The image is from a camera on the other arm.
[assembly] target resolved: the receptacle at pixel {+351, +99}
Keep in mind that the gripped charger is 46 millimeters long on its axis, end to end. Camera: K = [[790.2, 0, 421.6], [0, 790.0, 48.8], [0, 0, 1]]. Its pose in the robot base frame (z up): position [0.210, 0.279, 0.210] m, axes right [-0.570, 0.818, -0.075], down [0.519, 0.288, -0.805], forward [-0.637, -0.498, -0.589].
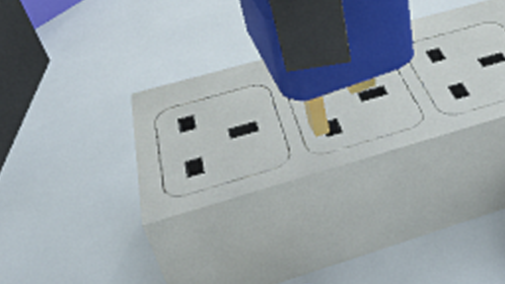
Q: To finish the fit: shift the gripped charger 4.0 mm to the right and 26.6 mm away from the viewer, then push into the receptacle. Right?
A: Not yet. Twist the gripped charger 6 deg clockwise, as seen from its rear end. Then make that move, and guide it straight in.
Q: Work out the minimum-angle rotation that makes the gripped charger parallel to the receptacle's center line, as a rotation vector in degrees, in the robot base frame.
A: [0, 0, 0]
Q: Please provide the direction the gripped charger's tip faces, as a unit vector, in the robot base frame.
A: [0.00, 0.00, -1.00]
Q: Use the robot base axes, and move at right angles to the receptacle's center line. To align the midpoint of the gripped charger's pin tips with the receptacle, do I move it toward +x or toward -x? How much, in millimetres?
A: -x, 21.5 mm
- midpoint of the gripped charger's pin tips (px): [337, 95]
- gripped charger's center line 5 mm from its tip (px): [334, 82]
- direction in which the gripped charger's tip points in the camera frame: [0.08, 0.80, 0.59]
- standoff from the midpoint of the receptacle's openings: 23.7 mm
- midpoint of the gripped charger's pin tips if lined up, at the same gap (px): [341, 41]
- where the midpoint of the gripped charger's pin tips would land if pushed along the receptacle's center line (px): [348, 155]
